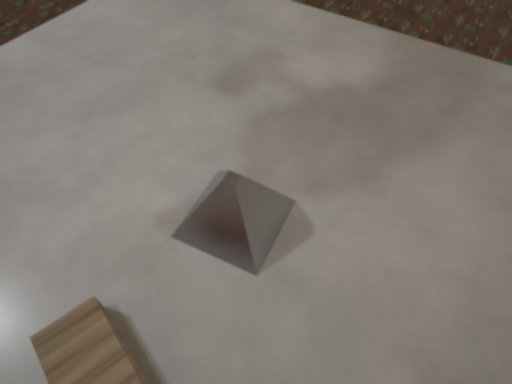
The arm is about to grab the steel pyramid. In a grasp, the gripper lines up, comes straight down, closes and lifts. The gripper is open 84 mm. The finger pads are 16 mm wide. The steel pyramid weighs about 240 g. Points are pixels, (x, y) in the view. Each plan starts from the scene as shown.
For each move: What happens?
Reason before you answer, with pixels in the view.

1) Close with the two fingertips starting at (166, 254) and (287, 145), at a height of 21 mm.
Way in: clear.
The fingers overlap it by 13 mm from their tips.
They meet a corner or a slope.
That's too steep for friction to hold.
Answer: It slips out of the fingers as they lift.

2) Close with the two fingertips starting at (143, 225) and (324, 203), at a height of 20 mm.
Way in: clear.
The fingers overlap it by 13 mm from their tips.
They meet a corner or a slope.
That's too steep for friction to hold.
Answer: It slips out of the fingers as they lift.
